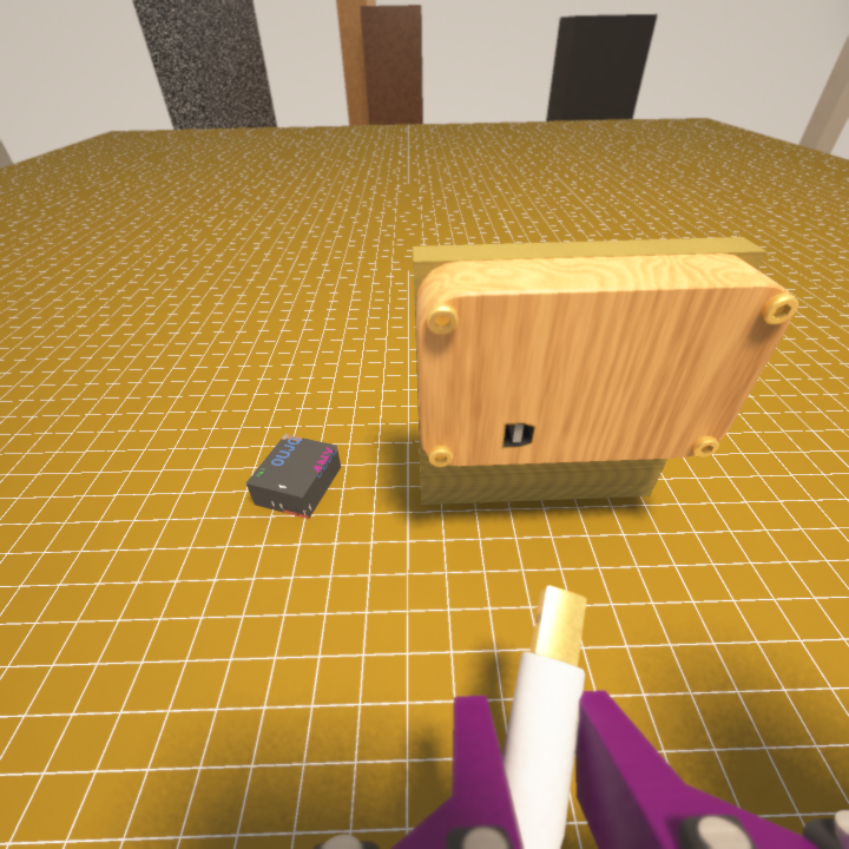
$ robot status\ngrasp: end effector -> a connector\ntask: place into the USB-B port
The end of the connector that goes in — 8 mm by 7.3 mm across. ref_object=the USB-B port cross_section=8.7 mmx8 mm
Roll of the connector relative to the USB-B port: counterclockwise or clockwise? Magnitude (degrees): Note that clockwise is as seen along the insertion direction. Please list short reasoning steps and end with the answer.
Across its tip, its midline runs from [544, 587] to [582, 598]
Matched to the USB-B port, that would run from [544, 587] to [583, 598]
So it's rolled about 0°
=> 0°
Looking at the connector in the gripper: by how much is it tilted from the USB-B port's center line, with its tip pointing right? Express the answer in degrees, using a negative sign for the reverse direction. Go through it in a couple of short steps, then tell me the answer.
Tip at [563, 593]
30 mm back along its center line: [534, 779]
If it were straight, that would be at [620, 791]
The difference has a component of 84.5 px left
At about 6.62 px/mm, that's 84.5 / 6.62 = 12.8 mm
Its tail end leans asin(12.8 / 30) = 25° that way, so its tip points right
=> 25
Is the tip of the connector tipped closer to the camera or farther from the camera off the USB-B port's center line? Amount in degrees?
Closer, 16°
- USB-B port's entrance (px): [518, 435]
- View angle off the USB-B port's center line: 44°
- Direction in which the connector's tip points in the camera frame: [0.29, -0.86, 0.41]
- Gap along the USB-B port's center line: 45.9 mm
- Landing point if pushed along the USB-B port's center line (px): [517, 432]
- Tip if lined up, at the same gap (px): [564, 595]
